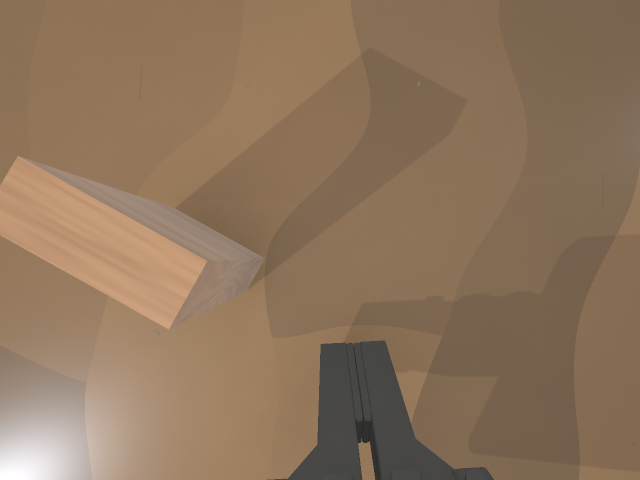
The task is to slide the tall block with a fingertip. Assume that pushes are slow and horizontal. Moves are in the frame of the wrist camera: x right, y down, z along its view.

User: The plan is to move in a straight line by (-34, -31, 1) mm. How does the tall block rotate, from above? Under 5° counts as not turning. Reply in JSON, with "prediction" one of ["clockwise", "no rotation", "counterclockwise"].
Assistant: {"prediction": "counterclockwise"}
